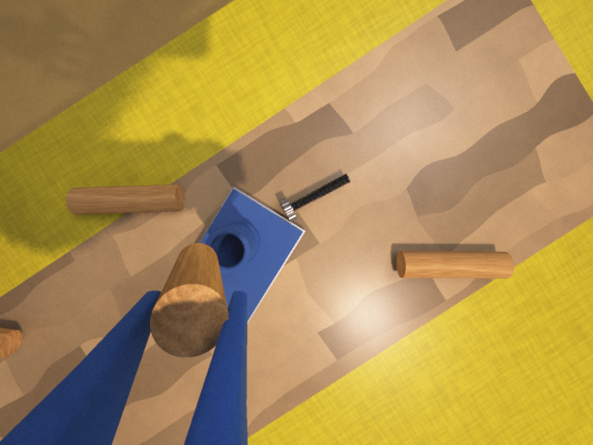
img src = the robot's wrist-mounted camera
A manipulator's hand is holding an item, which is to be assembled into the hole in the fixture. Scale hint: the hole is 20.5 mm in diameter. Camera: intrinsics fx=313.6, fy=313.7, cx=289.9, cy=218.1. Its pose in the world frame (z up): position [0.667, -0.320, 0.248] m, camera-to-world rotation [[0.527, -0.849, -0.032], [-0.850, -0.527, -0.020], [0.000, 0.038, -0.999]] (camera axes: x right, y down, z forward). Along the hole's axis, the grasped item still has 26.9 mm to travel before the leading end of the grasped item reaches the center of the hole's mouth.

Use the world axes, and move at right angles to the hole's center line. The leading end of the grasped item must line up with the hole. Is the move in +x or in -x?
+x
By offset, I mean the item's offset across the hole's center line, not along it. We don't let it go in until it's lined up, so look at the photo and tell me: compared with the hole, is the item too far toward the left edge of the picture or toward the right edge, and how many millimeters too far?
Toward the left edge, 9.4 mm
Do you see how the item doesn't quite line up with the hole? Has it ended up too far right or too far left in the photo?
It's ended up too far left.
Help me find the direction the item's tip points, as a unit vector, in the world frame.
[-0.11, 0.23, -0.97]
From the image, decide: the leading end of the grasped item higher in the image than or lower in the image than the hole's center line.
Lower
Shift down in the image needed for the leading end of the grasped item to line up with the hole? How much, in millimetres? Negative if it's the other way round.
-2.2
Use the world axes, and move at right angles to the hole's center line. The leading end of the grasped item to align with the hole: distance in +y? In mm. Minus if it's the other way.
-6.8
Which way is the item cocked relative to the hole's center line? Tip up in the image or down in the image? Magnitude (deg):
Up, 2°
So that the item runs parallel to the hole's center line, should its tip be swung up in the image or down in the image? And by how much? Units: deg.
Down, 2°
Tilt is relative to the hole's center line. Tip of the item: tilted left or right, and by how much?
Left by 15°
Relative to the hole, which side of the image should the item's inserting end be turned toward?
Right
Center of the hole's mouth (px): (226, 250)
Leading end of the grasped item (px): (197, 262)
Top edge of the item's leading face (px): (197, 243)
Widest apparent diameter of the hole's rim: 34 px
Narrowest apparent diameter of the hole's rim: 34 px
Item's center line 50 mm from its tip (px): (194, 290)
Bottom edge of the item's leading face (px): (198, 281)
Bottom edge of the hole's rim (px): (226, 267)
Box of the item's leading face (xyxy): [177, 243, 217, 281]
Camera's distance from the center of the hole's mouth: 19.3 cm
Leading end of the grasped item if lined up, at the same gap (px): (216, 258)
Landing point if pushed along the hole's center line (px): (211, 254)
